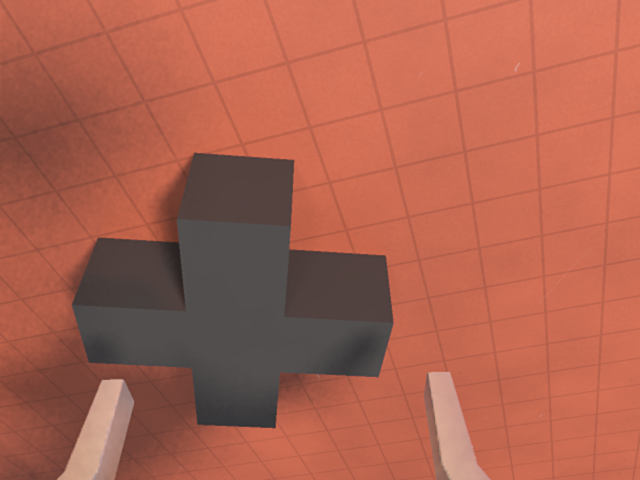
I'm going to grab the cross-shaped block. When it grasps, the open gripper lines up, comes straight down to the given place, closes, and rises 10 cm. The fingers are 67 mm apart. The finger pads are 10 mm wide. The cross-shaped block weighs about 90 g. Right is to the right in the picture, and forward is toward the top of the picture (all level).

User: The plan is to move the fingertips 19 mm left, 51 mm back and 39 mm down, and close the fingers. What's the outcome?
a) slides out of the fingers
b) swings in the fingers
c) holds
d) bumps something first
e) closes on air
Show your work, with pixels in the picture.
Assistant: Open fingertips: (132, 374) and (332, 369)
Their height above the table: 13 mm
Way in: clear.
The fingers overlap it by 13 mm from their tips.
Width at the pads: 27 mm
Once gripped, the pads press on it about 10° from head-on.
Weight: about 90 g
Center of mass: (240, 308), 33 mm horizontally from the middle of where it's gripped
The pads can hold that.
Answer: c
